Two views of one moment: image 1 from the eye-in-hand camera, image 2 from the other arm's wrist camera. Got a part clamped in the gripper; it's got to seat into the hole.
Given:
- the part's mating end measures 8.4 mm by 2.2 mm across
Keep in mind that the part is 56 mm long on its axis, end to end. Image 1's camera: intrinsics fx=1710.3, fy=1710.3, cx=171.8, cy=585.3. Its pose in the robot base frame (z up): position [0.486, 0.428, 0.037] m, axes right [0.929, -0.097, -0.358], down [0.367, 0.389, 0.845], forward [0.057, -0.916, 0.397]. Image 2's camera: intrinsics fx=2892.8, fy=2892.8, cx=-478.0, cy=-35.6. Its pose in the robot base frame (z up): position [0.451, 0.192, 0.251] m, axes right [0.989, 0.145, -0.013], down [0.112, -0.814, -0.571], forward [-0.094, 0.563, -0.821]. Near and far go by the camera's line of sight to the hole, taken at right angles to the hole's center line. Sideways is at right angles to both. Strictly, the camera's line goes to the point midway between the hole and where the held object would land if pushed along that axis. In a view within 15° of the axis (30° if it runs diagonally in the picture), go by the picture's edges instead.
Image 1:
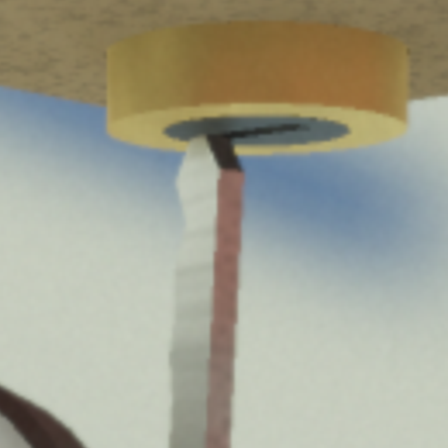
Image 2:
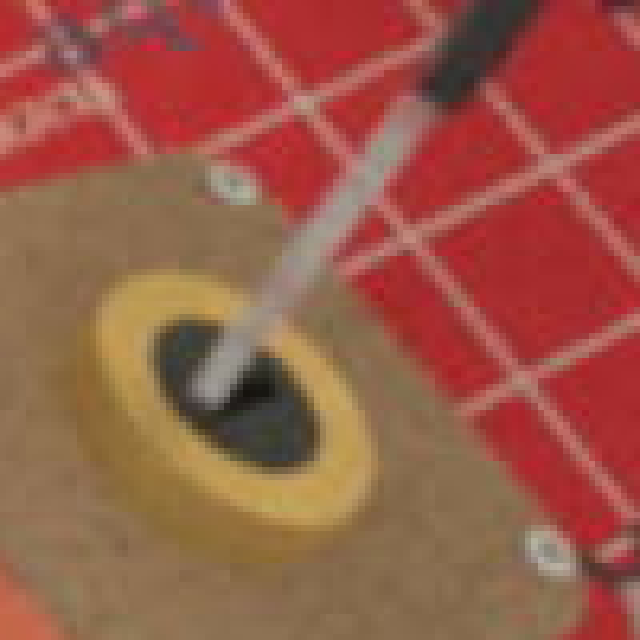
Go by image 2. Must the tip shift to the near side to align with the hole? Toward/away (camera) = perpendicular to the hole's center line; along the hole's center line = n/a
No
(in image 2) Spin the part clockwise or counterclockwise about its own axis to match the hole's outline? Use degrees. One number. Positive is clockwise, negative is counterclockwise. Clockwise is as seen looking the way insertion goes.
+24.9
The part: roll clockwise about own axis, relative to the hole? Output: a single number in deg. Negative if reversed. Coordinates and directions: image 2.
-24.9
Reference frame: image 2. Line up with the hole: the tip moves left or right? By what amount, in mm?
1.8 mm right
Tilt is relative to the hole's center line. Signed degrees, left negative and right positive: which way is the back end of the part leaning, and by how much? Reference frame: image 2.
-2.9°
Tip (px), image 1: (209, 139)
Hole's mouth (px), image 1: (256, 131)
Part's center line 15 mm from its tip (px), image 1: (200, 332)
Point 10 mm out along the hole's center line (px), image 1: (255, 263)
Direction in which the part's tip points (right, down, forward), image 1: [0.05, -1.00, -0.07]
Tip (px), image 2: (198, 398)
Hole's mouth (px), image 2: (236, 394)
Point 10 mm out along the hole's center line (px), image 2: (312, 307)
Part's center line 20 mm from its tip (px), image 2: (341, 209)
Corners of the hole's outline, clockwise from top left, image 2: (187, 392), (261, 368), (284, 396), (210, 420)
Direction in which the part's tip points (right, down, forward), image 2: [-0.36, 0.73, 0.58]
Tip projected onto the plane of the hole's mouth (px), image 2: (196, 400)
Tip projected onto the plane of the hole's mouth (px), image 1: (209, 136)
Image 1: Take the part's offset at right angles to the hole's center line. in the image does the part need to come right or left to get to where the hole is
right
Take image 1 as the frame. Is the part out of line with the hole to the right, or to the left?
left
